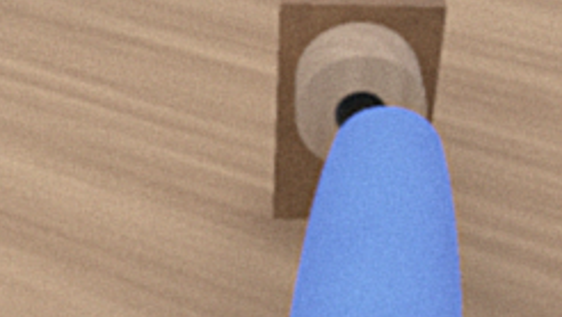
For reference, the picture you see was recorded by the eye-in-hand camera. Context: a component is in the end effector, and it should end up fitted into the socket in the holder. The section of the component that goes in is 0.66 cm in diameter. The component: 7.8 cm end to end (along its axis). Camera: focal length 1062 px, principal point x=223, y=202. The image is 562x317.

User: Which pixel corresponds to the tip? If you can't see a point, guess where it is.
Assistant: x=389, y=124
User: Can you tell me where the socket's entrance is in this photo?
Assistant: x=360, y=114
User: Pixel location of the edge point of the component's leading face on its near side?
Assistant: x=387, y=109
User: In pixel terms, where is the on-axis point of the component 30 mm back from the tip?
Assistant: x=380, y=254
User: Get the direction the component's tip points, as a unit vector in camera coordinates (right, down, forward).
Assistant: [0.16, -0.57, 0.81]
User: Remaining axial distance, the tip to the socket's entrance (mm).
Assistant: 4 mm
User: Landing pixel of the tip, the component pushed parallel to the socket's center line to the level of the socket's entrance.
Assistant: x=387, y=109
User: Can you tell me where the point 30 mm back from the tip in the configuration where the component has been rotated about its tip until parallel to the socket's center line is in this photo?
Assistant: x=408, y=255
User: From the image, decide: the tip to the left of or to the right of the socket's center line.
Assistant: right
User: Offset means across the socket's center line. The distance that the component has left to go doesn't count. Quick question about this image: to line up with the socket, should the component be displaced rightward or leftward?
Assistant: It should be displaced leftward.
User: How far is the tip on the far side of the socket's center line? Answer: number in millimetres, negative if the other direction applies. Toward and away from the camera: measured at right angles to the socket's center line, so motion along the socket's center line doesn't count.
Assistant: 0
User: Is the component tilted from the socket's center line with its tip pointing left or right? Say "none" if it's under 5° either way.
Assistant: right
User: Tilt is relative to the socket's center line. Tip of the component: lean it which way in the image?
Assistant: Left
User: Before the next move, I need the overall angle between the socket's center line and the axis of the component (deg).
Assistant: 6°
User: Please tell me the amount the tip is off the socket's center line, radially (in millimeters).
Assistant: 4 mm
